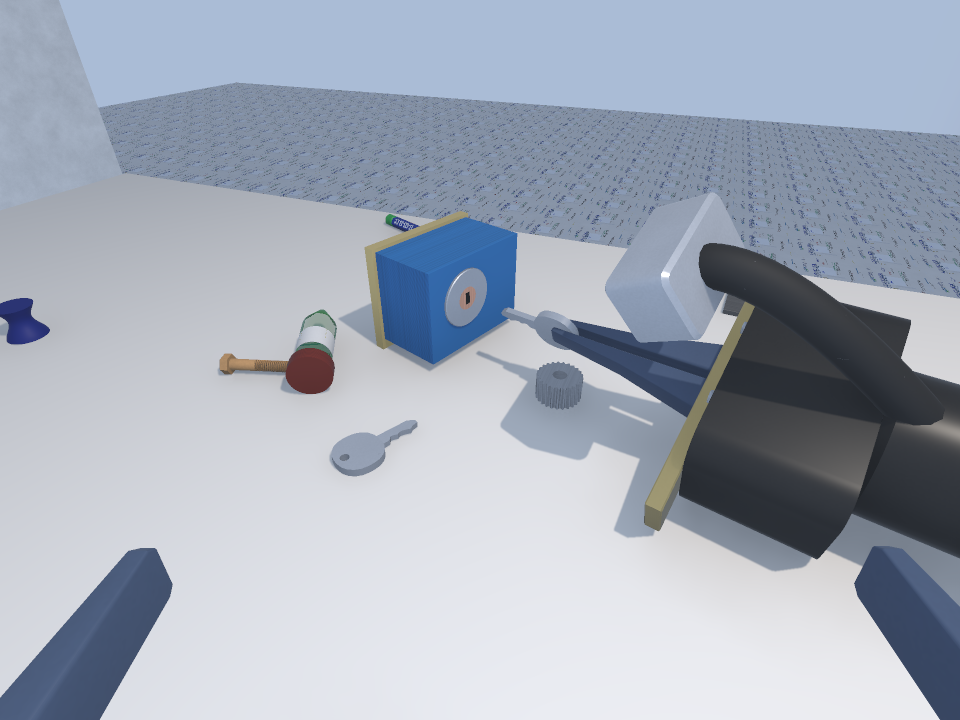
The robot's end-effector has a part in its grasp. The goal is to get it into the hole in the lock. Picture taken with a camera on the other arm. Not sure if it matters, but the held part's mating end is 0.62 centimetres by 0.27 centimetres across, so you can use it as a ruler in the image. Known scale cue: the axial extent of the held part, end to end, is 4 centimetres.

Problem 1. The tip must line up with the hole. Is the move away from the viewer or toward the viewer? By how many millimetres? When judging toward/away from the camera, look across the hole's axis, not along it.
Toward, 1 mm
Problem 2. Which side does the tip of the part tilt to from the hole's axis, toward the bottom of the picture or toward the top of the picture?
Down
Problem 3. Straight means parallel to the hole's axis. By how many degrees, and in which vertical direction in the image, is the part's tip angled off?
3° down
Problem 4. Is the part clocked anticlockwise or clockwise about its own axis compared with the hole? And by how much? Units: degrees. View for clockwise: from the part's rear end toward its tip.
Unclear from this view: somewhere between 4 degrees anticlockwise and 36 degrees anticlockwise. A closer look or another angle would help.
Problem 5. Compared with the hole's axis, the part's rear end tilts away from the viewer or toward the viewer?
Away
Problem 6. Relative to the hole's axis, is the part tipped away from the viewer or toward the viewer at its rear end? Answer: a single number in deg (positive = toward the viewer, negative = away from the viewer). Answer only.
-4
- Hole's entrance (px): (467, 298)
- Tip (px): (503, 311)
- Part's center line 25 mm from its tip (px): (548, 327)
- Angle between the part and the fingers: 0 degrees
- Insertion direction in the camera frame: [-0.76, -0.37, 0.54]
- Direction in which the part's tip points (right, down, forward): [-0.81, -0.33, 0.48]
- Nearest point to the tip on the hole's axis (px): (501, 312)
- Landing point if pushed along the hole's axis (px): (469, 297)
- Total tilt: 5 degrees
